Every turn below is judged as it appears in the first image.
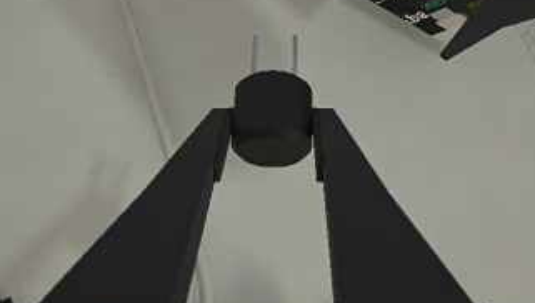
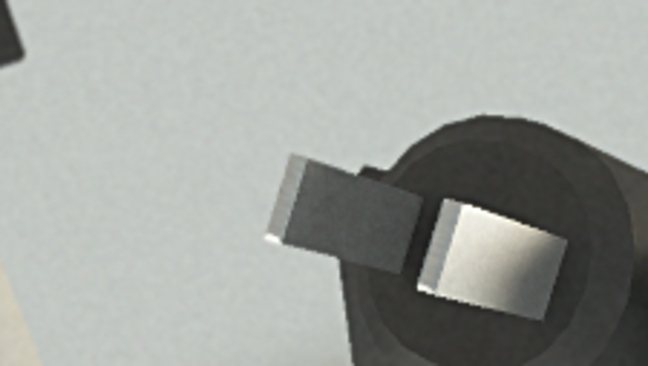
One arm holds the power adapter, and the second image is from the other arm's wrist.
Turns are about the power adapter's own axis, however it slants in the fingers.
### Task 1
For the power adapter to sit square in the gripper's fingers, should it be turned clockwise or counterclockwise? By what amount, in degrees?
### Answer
1° clockwise
